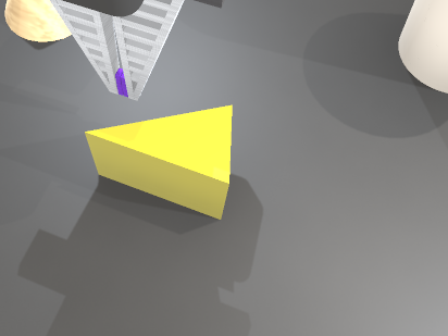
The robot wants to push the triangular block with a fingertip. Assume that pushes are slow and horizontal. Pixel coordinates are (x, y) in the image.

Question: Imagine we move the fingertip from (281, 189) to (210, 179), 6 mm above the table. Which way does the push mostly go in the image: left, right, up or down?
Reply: left

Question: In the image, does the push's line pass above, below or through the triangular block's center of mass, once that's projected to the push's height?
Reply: Through it

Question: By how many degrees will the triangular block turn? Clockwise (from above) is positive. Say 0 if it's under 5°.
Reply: 0
